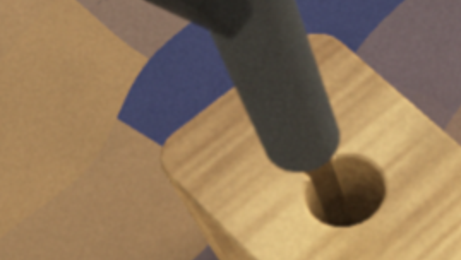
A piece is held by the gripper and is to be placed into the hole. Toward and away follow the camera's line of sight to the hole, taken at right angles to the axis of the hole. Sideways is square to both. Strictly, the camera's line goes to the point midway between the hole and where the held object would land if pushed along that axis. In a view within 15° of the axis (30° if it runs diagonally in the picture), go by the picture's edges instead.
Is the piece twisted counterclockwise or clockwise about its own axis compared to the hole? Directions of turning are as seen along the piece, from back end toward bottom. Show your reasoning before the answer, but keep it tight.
Across its bottom, its midline runs from (284, 167) to (320, 115)
Matched to the hole, that would run from (276, 162) to (328, 120)
So it's rolled about 17° counterclockwise
Answer: Counterclockwise
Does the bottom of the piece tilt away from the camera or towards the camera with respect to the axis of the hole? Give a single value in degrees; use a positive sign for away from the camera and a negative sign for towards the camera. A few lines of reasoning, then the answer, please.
Bottom at (302, 141)
20 mm back along its center line: (265, 47)
If it were straight, that would be at (265, 47)
The difference has a component of 0.0 px towards the camera
At about 7.86 px/mm, that's 0.0 / 7.86 = 0.0 mm
Its back end leans asin(0.0 / 20) = 0° that way
Answer: 0
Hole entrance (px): (344, 190)
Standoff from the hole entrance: 12.7 mm
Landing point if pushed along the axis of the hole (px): (322, 190)
